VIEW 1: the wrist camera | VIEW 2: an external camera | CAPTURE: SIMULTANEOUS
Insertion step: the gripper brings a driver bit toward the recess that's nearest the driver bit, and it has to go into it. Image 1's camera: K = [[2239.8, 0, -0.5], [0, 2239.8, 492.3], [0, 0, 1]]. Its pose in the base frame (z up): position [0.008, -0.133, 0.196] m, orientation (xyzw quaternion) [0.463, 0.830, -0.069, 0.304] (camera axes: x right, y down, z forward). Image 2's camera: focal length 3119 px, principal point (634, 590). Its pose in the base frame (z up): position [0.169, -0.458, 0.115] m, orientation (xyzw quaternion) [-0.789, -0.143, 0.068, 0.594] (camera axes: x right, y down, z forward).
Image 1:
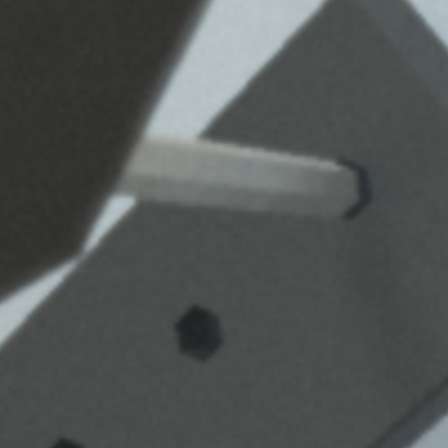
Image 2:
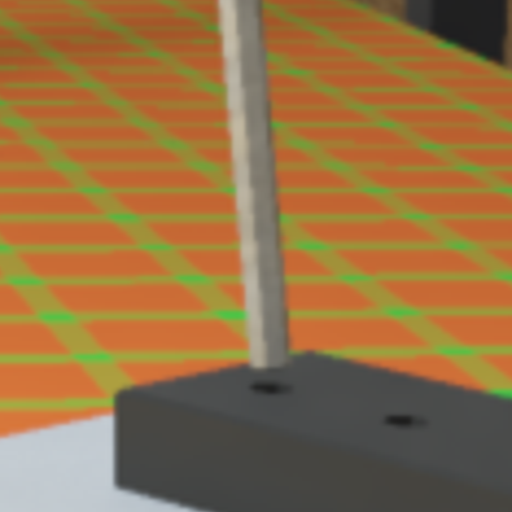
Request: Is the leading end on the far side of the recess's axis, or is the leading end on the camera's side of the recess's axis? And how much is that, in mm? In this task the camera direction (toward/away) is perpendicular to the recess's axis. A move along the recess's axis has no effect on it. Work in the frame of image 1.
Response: Camera's side, 0.1 mm
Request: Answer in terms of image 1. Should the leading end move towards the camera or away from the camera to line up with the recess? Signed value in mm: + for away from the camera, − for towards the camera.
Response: 0.1
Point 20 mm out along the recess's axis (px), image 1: (209, 207)
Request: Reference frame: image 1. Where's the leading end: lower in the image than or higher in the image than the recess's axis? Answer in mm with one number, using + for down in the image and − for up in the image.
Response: 0.0
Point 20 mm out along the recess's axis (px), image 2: (278, 178)
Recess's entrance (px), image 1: (345, 189)
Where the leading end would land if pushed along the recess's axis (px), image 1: (346, 188)
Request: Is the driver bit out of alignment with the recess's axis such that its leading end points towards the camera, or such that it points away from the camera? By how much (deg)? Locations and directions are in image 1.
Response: Away, 8°
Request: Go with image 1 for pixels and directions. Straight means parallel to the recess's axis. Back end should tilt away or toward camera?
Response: away
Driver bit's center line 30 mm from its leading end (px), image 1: (175, 169)
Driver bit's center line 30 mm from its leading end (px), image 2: (244, 47)
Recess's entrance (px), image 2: (272, 388)
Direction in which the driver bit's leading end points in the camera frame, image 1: [0.45, -0.08, 0.89]
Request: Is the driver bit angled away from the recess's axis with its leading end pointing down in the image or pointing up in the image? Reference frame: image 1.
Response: Down
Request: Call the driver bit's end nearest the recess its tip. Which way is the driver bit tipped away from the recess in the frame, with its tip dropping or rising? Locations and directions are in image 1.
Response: dropping
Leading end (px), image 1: (334, 190)
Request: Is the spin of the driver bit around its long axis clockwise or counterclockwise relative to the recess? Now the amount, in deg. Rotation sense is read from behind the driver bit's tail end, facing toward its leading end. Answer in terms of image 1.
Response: Clockwise, 3°
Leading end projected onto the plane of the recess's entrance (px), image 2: (271, 387)
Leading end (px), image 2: (271, 368)
